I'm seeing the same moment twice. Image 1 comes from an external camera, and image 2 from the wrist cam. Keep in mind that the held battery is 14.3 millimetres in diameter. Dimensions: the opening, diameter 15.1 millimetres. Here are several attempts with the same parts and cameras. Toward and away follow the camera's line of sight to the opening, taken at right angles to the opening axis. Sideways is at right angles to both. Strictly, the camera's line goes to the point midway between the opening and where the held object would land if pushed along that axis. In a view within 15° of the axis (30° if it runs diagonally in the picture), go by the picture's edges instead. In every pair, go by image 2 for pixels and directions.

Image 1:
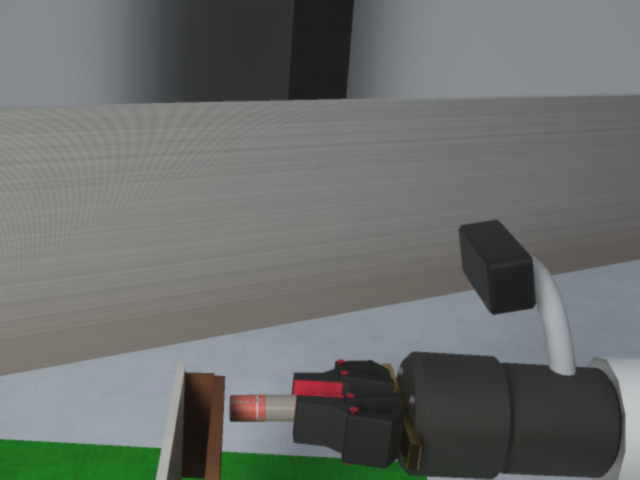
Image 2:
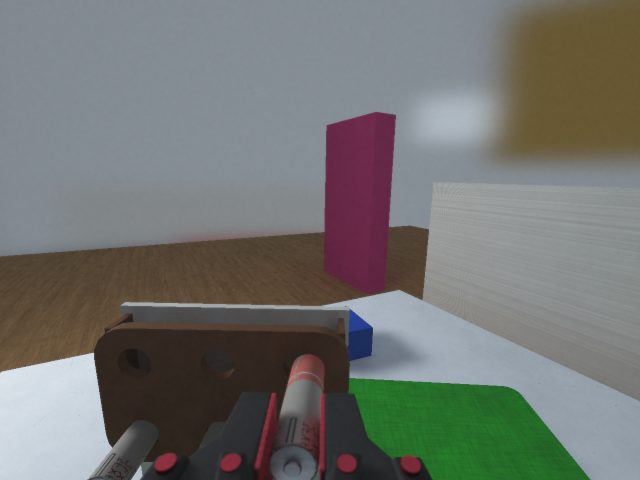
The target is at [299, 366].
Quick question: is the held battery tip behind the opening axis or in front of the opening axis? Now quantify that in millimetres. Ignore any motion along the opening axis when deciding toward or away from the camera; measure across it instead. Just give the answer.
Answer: 1.8 mm in front
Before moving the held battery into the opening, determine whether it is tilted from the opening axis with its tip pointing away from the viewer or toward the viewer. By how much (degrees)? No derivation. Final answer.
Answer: 3 degrees away
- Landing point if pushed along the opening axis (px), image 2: [308, 364]
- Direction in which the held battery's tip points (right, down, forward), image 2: [0.03, -0.16, 0.99]

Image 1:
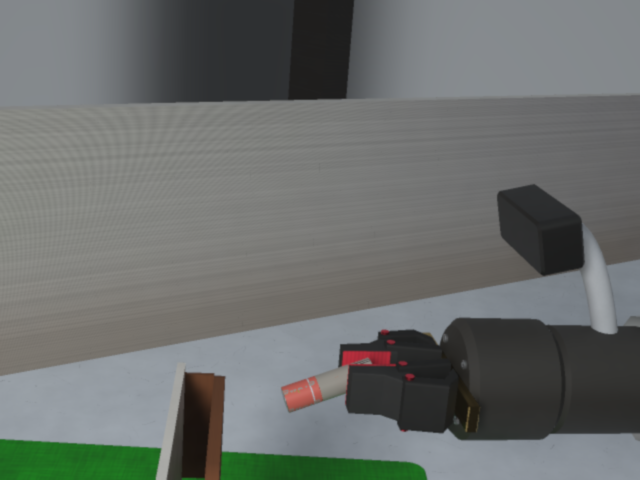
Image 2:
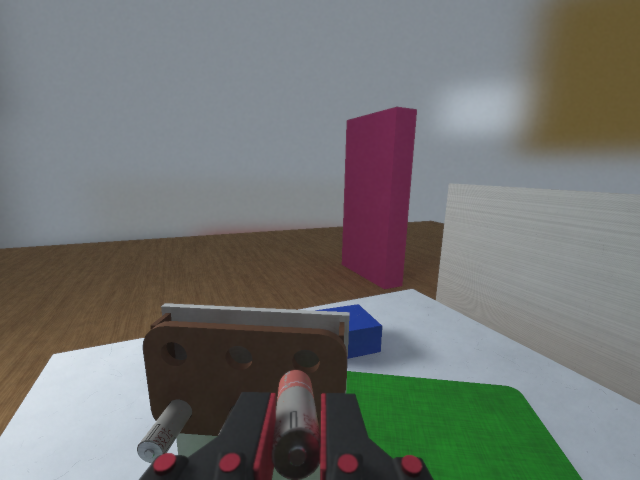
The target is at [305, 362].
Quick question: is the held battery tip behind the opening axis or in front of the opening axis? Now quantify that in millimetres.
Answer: 9.3 mm in front
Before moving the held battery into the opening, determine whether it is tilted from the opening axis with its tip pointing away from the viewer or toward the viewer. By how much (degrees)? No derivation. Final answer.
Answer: 20 degrees away
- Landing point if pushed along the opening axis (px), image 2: [305, 346]
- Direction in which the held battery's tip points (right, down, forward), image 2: [-0.12, 0.07, 0.99]

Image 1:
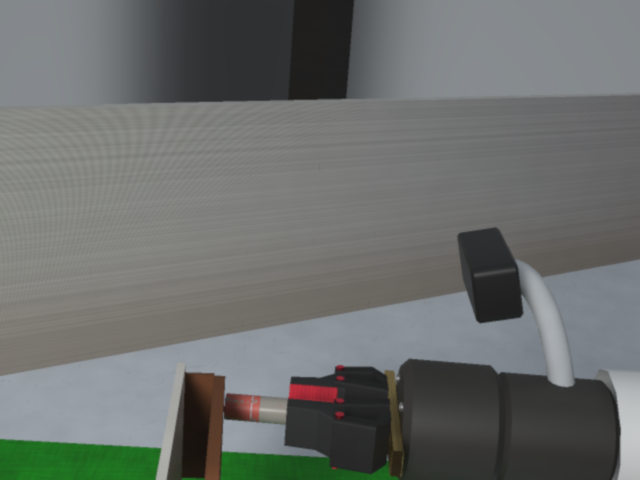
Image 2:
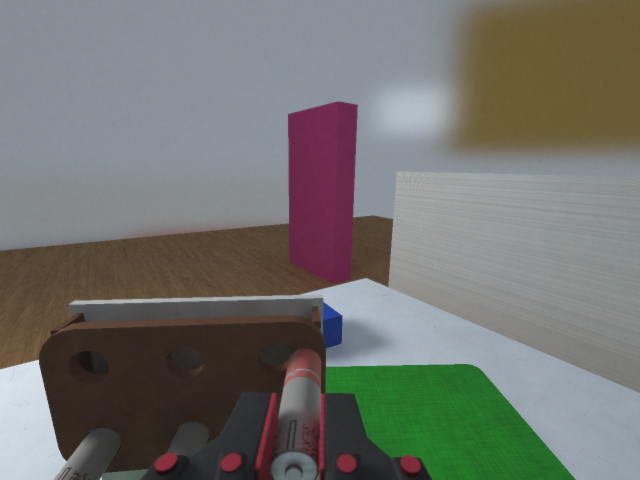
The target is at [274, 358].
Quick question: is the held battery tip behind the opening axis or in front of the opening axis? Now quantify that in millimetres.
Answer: 2.0 mm behind
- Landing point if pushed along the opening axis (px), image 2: [304, 361]
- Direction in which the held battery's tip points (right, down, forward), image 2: [-0.01, -0.24, 0.97]

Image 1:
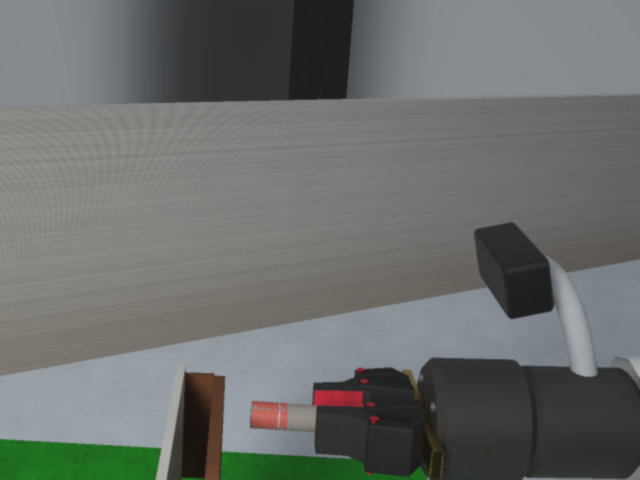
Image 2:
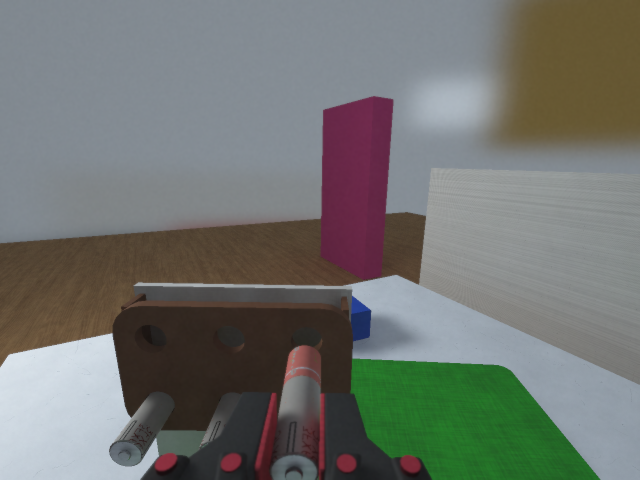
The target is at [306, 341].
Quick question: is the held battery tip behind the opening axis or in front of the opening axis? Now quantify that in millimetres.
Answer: 0.3 mm in front
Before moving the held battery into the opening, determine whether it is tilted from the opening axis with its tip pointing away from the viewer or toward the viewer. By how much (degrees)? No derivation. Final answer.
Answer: 2 degrees toward
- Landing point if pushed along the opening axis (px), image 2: [306, 340]
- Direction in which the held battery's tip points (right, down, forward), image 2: [-0.01, -0.29, 0.96]

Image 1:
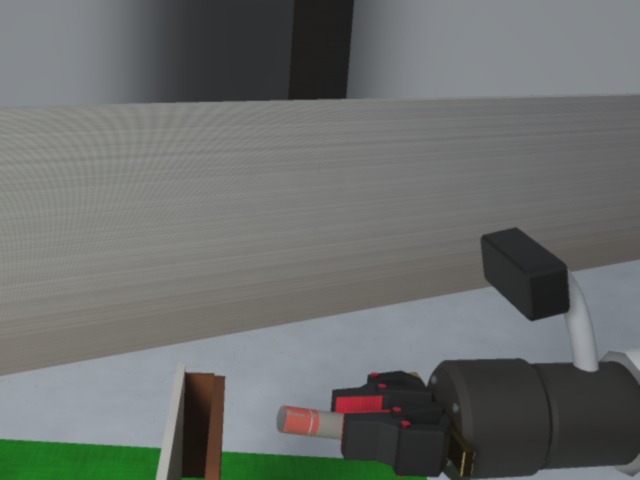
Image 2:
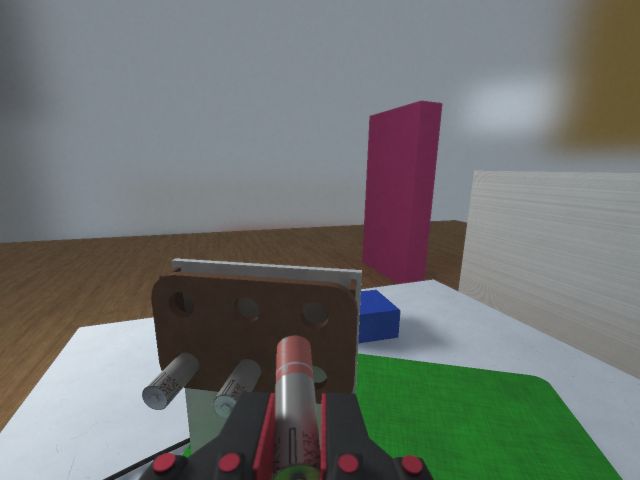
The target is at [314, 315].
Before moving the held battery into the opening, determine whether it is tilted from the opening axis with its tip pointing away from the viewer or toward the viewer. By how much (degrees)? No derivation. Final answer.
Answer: 8 degrees toward
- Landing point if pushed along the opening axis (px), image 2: [307, 315]
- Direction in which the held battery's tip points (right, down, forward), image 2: [-0.12, -0.46, 0.88]
